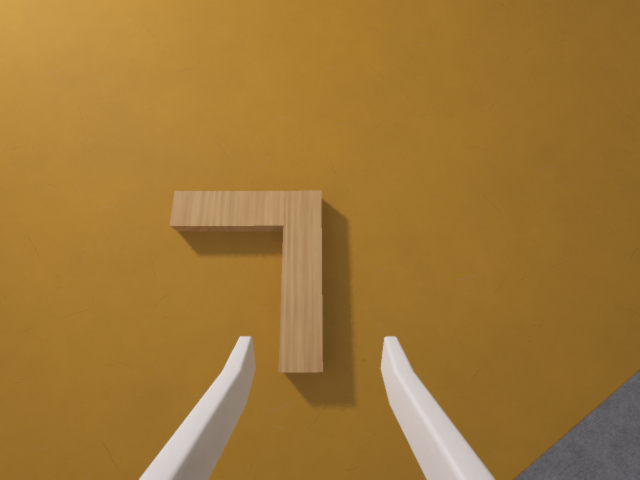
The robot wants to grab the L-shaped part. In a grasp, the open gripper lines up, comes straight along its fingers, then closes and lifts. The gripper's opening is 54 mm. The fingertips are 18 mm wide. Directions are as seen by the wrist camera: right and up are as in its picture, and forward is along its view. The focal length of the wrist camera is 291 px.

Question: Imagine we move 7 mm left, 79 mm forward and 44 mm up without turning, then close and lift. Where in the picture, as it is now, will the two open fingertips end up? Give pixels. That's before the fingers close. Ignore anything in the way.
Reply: (270, 244) and (348, 245)

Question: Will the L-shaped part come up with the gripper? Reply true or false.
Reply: true

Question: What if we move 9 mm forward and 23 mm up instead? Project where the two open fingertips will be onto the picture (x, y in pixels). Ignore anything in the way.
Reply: (258, 295) and (378, 295)

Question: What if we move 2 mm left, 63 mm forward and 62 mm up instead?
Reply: (273, 217) and (357, 217)

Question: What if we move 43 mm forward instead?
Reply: (271, 324) and (366, 324)

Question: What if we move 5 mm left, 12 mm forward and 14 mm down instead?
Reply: (249, 373) and (366, 374)
